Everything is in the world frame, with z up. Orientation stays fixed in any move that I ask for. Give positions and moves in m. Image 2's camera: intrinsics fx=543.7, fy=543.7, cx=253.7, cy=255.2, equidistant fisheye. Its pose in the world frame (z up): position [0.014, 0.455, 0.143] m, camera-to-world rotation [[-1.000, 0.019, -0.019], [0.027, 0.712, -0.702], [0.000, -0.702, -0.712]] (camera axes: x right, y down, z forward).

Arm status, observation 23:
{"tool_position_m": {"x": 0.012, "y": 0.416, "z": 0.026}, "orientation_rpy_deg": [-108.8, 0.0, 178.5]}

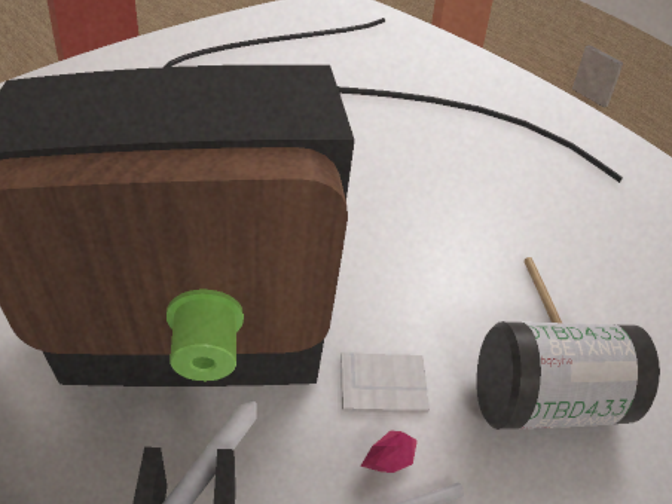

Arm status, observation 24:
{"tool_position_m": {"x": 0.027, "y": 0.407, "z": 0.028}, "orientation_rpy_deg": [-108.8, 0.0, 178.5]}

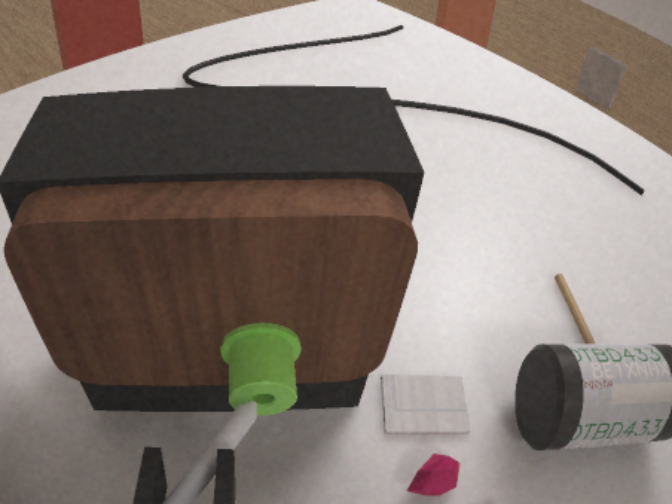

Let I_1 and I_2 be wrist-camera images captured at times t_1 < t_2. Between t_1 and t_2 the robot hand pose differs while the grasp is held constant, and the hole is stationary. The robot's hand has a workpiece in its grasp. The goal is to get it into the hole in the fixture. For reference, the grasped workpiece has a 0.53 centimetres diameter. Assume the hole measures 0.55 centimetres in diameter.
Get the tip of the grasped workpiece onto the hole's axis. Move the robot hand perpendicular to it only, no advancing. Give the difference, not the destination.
{"x": -0.002, "y": 0.000, "z": -0.002}

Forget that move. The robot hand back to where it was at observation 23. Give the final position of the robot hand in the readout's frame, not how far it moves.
{"x": 0.012, "y": 0.416, "z": 0.026}
